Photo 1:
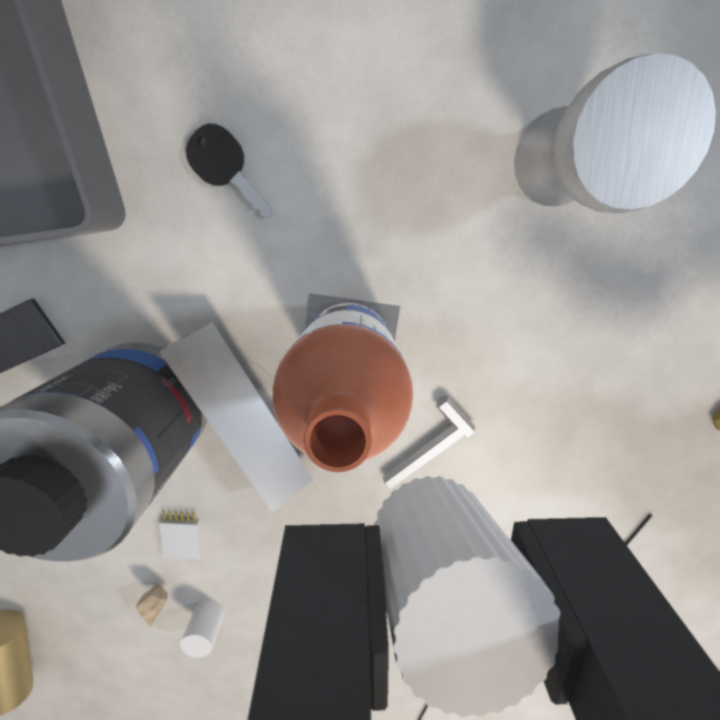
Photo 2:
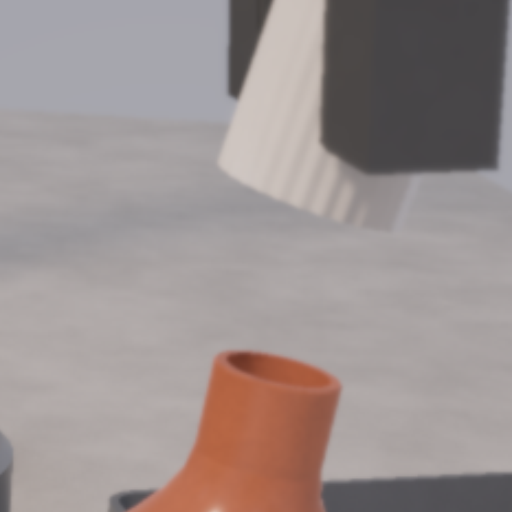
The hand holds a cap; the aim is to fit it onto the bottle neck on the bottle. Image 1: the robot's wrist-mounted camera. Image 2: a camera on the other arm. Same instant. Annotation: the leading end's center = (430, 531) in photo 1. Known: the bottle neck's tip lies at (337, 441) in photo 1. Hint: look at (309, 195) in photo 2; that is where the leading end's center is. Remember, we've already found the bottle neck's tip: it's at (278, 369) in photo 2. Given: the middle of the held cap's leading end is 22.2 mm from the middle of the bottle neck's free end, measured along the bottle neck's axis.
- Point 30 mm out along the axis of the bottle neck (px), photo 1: (328, 524)
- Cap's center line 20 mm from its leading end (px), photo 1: (468, 615)
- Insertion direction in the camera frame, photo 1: [-0.02, -0.21, 0.98]
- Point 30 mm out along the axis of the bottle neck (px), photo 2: (341, 104)
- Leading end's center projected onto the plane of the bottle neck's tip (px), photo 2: (260, 407)
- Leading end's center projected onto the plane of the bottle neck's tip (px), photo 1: (412, 469)

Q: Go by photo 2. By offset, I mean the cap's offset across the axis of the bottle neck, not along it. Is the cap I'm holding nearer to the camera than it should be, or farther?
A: It's nearer than it should be.

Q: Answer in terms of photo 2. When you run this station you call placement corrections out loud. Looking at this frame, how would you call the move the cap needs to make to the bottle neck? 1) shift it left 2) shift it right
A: 2

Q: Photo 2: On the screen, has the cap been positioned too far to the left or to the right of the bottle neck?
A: It has been positioned too far to the left.

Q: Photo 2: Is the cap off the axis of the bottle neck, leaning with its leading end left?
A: Yes

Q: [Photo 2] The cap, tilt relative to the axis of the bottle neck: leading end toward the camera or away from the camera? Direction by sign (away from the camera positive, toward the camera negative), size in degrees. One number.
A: 1

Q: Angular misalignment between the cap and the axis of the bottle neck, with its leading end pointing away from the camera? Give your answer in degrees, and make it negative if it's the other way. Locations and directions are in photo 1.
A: 6

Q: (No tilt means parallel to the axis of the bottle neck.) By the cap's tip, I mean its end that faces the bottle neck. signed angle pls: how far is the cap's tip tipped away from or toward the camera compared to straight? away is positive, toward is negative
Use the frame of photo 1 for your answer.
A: +6°
